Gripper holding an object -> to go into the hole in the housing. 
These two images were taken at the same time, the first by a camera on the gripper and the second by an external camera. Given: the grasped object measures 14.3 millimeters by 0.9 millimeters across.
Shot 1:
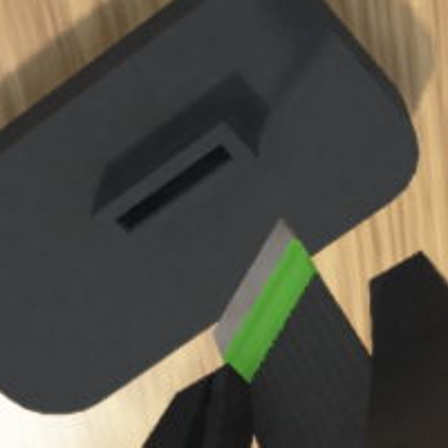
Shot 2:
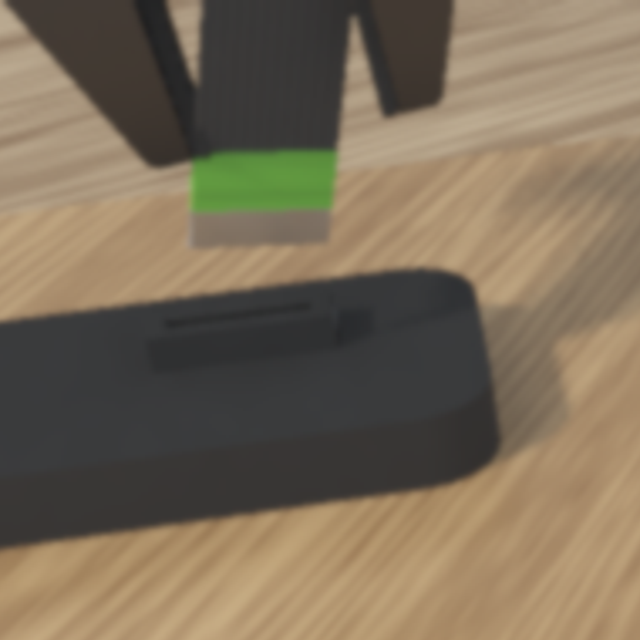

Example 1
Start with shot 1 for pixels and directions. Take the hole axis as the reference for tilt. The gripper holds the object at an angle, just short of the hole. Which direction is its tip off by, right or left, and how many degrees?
Left, 16 degrees

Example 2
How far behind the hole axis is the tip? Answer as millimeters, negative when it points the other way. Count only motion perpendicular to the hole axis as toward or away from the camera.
3.2

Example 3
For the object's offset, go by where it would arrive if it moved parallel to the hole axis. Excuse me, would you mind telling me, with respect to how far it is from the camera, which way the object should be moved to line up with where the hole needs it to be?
Nearer the camera

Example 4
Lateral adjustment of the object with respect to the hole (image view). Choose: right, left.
Left

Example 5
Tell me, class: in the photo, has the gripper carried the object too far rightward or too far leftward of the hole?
It has carried it too far rightward.

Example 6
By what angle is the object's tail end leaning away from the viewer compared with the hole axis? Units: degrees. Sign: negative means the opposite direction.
-6

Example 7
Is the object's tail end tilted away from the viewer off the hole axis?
no

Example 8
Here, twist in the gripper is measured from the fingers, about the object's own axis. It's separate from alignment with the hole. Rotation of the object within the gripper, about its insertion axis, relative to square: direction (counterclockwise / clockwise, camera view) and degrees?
counterclockwise, 17°

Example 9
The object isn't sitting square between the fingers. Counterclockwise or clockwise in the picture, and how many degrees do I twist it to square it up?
Clockwise, 17°

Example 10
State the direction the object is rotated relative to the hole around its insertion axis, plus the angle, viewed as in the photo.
counterclockwise, 18°

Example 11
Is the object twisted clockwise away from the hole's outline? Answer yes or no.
No
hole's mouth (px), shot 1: [174, 189]
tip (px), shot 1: [249, 276]
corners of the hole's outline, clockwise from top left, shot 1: [116, 220], [220, 145], [232, 157], [128, 231]
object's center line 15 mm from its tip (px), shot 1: [297, 372]
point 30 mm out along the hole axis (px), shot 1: [148, 405]
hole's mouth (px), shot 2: [239, 313]
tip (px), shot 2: [259, 244]
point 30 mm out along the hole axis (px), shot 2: [170, 24]
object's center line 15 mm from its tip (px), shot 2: [270, 101]
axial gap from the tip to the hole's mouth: 10.8 mm
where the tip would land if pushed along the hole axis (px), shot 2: [281, 342]
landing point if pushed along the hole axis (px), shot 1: [248, 213]
